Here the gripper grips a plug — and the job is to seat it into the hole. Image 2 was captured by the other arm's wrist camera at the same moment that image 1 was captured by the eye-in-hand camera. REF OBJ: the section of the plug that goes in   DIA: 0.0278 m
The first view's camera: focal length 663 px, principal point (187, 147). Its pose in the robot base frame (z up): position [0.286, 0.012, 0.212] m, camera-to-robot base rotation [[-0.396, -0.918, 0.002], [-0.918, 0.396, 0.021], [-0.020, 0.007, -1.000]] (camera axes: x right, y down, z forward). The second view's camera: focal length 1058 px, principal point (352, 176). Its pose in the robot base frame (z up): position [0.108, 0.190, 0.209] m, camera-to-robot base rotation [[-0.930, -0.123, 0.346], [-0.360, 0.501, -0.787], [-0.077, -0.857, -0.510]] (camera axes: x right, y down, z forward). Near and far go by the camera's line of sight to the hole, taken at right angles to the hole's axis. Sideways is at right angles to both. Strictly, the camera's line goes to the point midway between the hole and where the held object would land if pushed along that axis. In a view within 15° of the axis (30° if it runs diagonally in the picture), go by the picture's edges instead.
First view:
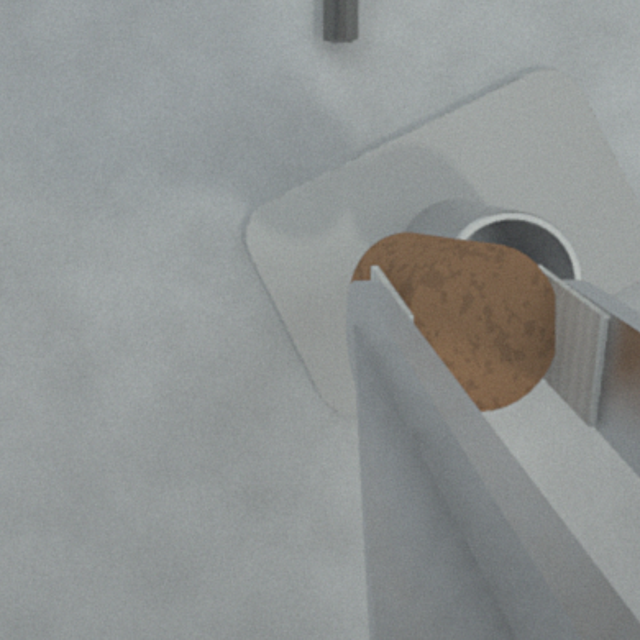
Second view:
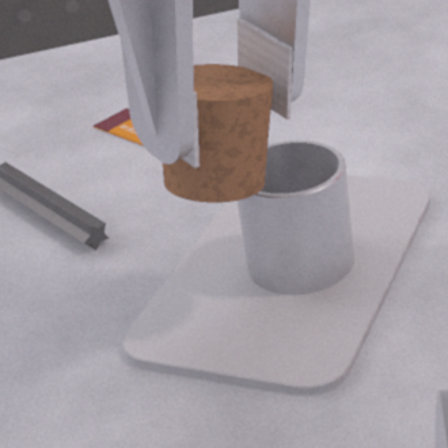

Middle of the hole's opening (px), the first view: (512, 281)
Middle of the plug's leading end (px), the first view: (406, 292)
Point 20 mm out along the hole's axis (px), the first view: (559, 302)
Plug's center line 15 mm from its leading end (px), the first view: (444, 309)
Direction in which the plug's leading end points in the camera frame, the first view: [-0.17, 0.00, 0.99]
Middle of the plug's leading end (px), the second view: (214, 182)
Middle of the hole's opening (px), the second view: (289, 167)
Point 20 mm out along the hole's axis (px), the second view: (281, 103)
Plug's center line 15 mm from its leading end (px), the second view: (214, 128)
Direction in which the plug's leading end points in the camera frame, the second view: [-0.05, 0.92, 0.39]
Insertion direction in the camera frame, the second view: [0.08, 0.86, 0.51]
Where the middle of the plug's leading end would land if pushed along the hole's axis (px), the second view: (218, 208)
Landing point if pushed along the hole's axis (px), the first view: (395, 284)
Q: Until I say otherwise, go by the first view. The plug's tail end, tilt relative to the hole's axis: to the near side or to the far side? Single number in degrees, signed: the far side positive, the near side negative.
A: 9
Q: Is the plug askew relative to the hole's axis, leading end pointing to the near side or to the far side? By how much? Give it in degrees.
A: 9 degrees to the near side
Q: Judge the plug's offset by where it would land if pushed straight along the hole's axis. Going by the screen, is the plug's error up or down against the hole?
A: The error is down on the screen.
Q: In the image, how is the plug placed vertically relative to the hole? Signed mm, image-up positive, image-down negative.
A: -13.6 mm
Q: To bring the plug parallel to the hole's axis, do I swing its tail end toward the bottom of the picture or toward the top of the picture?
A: Down
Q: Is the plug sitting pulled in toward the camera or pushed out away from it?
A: Pulled in toward the camera, 22.7 mm.
